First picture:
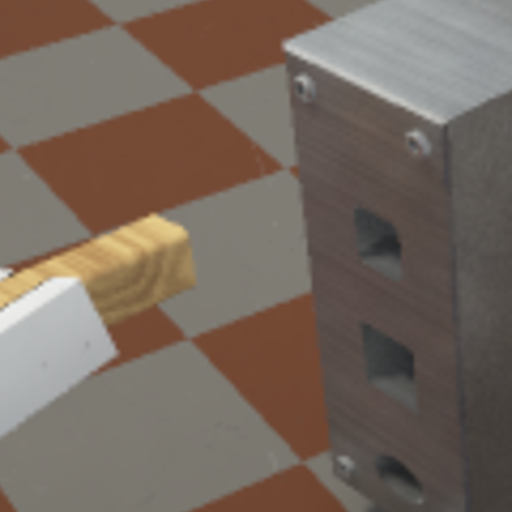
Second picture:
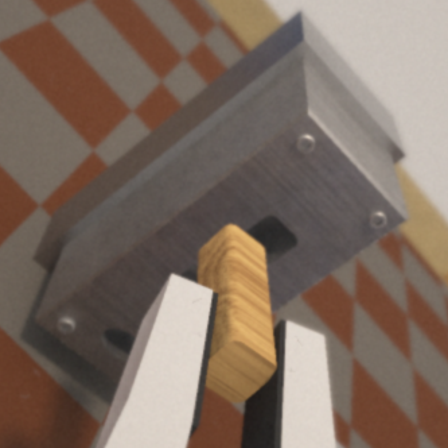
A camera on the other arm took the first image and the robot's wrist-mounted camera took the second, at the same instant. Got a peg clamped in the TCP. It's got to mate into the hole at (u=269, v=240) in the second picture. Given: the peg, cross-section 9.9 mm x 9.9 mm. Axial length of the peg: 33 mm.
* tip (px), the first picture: (172, 251)
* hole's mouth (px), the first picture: (378, 243)
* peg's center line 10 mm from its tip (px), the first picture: (117, 276)
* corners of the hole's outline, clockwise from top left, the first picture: (352, 202), (398, 227), (403, 285), (358, 259)
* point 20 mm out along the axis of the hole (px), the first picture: (275, 298)
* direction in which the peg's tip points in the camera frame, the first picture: [0.69, -0.38, 0.62]
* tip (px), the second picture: (231, 252)
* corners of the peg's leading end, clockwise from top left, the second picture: (194, 254), (230, 221), (268, 250), (232, 282)
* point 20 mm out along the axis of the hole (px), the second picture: (269, 294)
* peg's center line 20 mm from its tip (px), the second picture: (234, 319)
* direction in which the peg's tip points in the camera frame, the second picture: [-0.11, -0.45, 0.88]
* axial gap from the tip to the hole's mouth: 26.4 mm
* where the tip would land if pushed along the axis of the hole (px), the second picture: (236, 183)
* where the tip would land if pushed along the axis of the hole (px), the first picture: (310, 183)
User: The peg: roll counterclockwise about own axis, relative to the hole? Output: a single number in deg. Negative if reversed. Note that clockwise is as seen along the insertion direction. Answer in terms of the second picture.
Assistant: 5
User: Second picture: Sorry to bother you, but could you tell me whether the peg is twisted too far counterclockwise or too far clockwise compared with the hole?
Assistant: Counterclockwise
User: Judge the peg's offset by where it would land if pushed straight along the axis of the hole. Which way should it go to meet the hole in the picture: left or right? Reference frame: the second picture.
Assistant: Right
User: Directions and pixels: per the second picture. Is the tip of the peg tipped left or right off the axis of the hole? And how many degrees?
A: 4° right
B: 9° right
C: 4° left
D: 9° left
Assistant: C
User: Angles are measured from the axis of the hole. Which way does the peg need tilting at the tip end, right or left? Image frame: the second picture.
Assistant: Right
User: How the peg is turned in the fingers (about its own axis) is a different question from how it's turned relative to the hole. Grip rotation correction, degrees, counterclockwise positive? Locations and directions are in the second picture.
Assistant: +17°
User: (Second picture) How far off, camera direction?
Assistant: 14.6 mm too close to the camera.
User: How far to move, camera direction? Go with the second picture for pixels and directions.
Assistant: 14.6 mm away from the camera.
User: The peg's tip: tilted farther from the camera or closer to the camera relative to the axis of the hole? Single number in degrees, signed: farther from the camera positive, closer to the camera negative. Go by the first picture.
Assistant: 4
